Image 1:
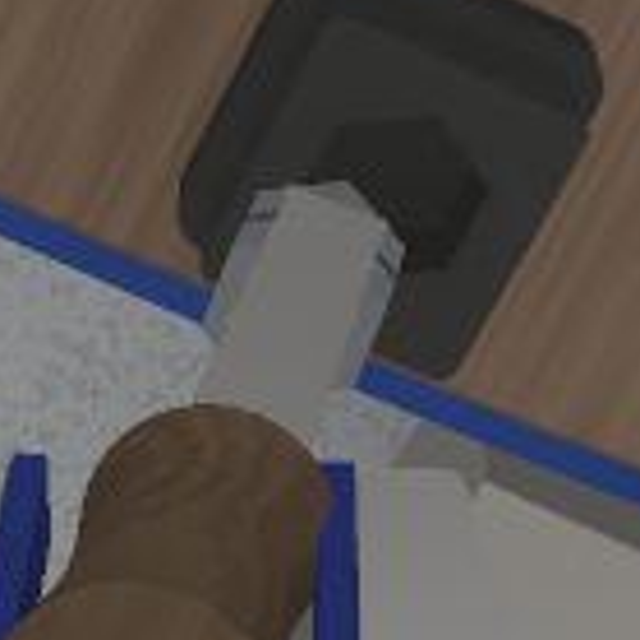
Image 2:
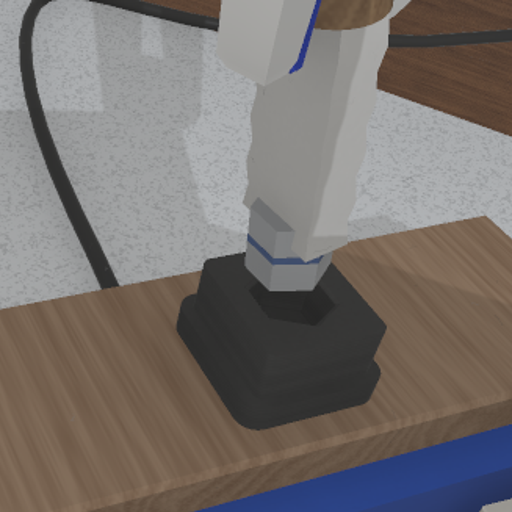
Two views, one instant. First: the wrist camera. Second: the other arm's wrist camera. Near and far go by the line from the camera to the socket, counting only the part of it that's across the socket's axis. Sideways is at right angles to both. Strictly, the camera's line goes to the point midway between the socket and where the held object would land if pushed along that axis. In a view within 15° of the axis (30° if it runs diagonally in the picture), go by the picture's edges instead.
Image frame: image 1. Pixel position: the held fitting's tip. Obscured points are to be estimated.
[317, 255]
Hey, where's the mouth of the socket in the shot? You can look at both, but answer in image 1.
[393, 204]
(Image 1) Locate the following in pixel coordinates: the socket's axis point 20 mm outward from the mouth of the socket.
[403, 338]
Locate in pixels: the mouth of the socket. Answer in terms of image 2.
[293, 294]
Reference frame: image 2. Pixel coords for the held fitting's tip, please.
[287, 266]
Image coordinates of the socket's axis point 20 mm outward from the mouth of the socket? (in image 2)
[331, 182]
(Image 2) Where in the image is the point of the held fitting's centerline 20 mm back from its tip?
[304, 148]
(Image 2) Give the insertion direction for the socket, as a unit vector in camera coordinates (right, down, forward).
[-0.07, 0.69, 0.72]
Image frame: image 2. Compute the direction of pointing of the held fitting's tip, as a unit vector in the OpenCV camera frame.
[0.09, 0.65, 0.75]
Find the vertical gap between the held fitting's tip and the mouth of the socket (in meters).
0.0082 m
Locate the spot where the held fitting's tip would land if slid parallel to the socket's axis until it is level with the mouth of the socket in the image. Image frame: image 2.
[273, 309]
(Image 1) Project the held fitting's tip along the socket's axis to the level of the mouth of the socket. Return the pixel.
[317, 204]
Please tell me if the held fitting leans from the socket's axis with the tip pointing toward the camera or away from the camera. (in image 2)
away
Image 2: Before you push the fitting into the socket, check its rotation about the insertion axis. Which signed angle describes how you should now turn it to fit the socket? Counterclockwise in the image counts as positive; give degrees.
-6°
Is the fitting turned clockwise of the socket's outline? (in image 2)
No.
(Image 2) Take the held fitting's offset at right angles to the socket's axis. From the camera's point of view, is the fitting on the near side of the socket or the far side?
The near side.
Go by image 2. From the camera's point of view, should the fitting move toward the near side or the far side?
Toward the far side.
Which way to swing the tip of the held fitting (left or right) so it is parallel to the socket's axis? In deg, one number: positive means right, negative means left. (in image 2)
-7
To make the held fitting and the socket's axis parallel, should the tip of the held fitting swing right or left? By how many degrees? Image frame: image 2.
left, 7 degrees
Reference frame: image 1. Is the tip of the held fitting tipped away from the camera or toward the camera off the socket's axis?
away
